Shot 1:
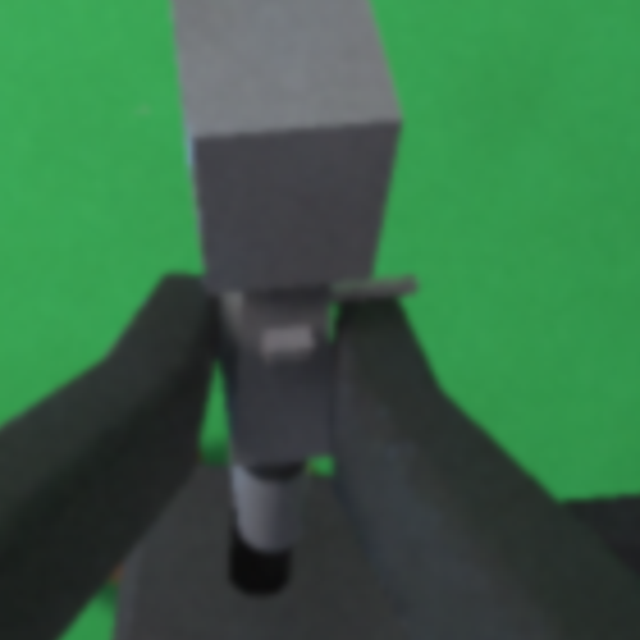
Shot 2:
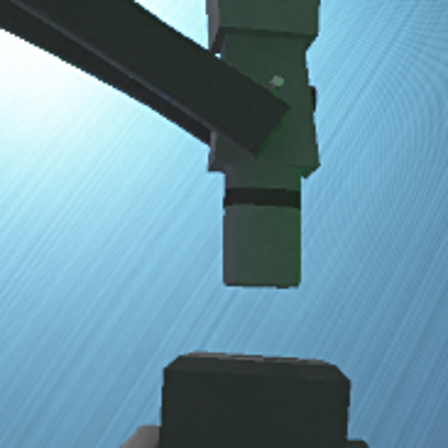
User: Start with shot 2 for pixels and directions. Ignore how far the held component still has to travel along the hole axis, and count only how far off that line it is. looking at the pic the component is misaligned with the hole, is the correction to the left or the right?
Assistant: to the right

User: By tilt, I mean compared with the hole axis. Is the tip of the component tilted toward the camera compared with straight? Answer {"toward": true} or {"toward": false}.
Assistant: {"toward": true}

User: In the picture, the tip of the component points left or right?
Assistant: right

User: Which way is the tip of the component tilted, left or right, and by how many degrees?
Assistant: Right, 3 degrees
